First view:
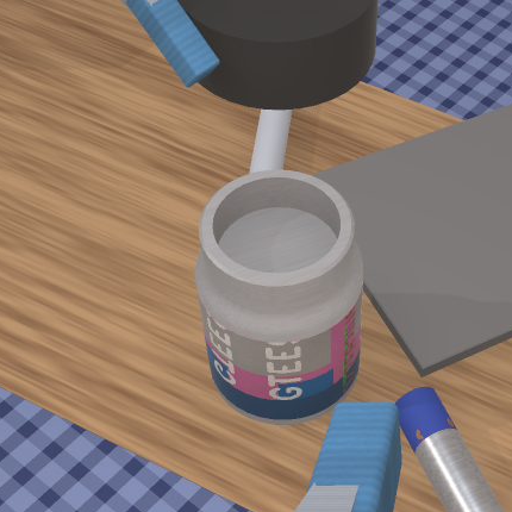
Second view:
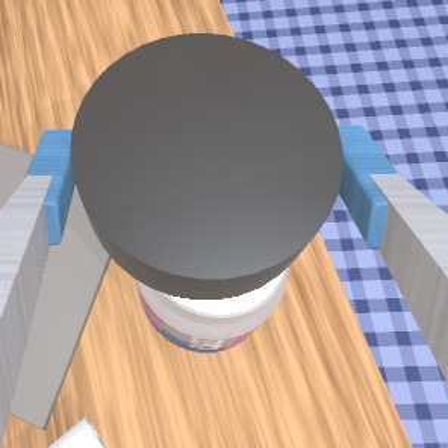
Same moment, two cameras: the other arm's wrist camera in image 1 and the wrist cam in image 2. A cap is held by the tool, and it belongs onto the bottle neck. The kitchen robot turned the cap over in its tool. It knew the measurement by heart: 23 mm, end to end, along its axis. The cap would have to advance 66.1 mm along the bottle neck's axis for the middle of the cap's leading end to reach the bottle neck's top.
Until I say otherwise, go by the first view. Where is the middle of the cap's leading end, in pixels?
[279, 44]
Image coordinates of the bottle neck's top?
[277, 223]
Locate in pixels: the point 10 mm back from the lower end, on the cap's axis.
[277, 15]
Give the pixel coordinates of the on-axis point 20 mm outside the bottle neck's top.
[274, 181]
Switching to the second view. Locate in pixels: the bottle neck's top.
[213, 237]
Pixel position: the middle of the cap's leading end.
[197, 181]
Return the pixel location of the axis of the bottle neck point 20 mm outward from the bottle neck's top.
[218, 220]
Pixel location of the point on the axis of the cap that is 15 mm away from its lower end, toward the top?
[200, 156]
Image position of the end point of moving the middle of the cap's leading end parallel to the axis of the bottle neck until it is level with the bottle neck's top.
[188, 249]
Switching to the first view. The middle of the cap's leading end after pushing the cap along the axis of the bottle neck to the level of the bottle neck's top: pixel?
[286, 202]
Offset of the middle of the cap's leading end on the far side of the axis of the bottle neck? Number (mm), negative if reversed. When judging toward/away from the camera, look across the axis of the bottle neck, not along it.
+9
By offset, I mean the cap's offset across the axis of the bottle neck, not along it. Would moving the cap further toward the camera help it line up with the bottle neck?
Yes
